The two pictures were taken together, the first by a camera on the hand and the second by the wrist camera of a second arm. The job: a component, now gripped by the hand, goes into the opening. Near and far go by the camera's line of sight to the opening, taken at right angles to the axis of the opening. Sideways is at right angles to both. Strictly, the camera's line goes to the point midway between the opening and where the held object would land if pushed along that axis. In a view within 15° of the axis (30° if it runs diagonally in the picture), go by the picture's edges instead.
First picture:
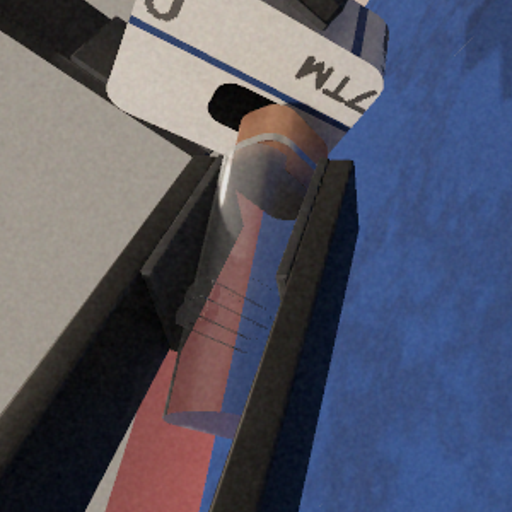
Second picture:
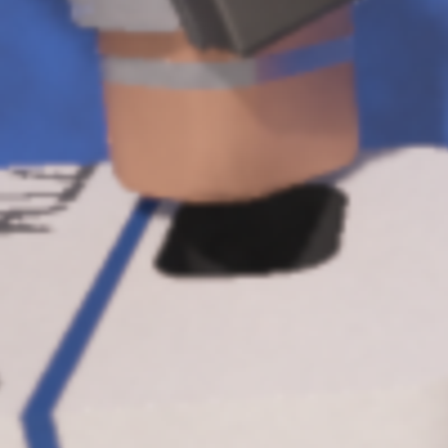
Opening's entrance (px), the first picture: (256, 117)
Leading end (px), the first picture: (286, 135)
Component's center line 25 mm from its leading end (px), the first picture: (269, 240)
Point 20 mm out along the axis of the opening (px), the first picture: (232, 192)
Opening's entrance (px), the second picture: (255, 228)
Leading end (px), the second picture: (242, 170)
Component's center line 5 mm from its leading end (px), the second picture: (236, 103)
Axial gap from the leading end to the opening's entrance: 2.2 mm
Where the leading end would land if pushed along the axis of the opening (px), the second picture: (246, 198)
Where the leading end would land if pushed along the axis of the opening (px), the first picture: (288, 127)
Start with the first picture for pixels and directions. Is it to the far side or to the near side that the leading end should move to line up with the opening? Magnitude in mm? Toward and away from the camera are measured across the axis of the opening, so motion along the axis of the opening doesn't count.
0.0 mm
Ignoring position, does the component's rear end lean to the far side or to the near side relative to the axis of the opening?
Far side
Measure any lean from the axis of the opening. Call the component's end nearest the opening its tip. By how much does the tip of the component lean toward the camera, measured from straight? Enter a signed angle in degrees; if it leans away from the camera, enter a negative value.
3°
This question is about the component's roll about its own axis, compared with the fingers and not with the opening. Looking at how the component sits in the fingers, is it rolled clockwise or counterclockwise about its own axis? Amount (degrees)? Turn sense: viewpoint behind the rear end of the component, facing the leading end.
25° counterclockwise
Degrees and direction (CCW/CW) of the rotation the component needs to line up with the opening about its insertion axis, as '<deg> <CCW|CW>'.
29 CCW
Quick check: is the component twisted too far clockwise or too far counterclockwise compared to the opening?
clockwise
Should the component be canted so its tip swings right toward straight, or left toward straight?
Right
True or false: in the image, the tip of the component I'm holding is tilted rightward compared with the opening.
False
